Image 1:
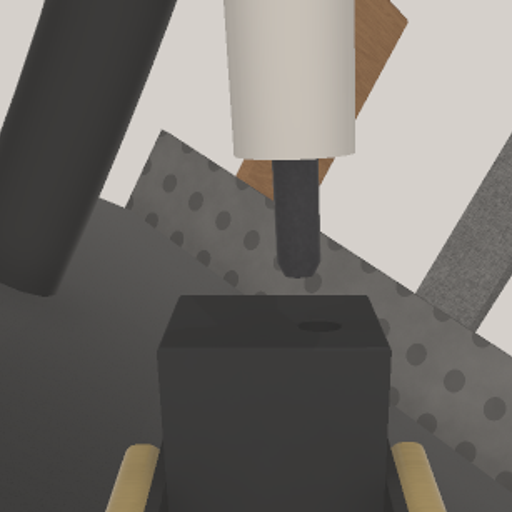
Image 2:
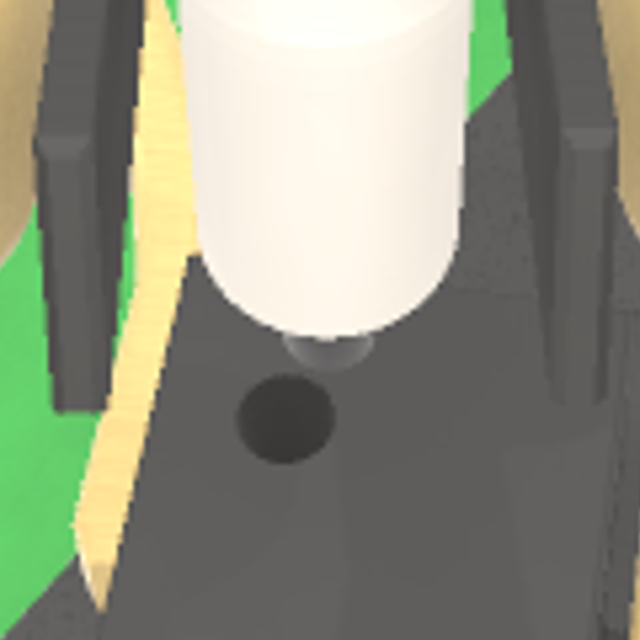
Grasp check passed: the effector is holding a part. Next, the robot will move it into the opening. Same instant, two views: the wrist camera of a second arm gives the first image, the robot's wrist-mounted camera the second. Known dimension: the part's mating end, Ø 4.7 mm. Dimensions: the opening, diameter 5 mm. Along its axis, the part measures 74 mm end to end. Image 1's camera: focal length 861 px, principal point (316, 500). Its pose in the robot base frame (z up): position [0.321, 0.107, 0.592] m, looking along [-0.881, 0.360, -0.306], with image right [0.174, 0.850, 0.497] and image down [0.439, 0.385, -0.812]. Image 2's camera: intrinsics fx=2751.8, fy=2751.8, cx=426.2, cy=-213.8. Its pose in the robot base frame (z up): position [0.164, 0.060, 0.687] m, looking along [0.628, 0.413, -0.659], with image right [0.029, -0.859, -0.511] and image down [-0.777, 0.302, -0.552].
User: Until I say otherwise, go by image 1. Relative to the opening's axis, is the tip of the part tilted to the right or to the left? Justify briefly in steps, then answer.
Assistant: Tip at (299, 274)
20 mm back along its center line: (291, 66)
If it were straight, that would be at (299, 66)
The difference has a component of 7.9 px to the left
At about 10.32 px/mm, that's 7.9 / 10.32 = 0.8 mm
Its tail end leans asin(0.8 / 20) = 2° that way, so its tip points to the right
Answer: Right
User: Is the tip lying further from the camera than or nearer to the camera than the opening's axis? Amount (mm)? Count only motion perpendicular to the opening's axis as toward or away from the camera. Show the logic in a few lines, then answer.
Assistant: Image 1: tip at (299, 274), opening at (319, 325)
Image 2: tip at (329, 341), opening at (285, 417)
Let g be the gap along the axis, d the offset away from image 1's camera, and s the offset to the right in image 1
s ≈ -2.2 mm
In image 1 it looks 5.3 mm out along the axis: 0.97 g + 0.26 d = 5.3
In image 2 it looks 3.4 mm out along the axis: 0.44 g - 0.84 d + 0.3 s = 3.4
Solving: g = 5.9 mm, d = -1.7 mm
Answer: Nearer, 1.7 mm
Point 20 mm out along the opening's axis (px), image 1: (321, 131)
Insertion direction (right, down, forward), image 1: [-0.01, 0.90, 0.44]
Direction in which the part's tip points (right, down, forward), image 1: [0.03, 0.89, 0.45]
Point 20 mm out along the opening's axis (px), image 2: (260, 221)
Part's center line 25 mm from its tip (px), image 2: (326, 68)
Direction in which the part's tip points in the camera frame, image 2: [-0.02, 0.63, 0.78]
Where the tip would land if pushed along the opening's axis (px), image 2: (335, 395)
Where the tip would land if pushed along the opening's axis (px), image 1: (299, 329)
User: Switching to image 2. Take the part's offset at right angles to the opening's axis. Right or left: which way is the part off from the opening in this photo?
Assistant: It's off to the right.
